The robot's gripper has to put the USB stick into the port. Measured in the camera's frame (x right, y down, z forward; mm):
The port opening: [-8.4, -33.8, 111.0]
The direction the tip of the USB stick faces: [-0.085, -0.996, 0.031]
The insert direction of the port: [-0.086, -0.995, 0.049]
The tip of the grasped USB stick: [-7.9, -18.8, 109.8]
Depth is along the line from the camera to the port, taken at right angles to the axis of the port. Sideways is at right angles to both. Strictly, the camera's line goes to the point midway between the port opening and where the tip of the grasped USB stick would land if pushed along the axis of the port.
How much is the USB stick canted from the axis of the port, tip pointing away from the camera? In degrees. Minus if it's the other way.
-1

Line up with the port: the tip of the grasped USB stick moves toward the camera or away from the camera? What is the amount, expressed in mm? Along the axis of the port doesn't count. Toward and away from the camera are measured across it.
0.4 mm away

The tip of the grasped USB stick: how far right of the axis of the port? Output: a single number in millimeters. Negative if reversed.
-0.9
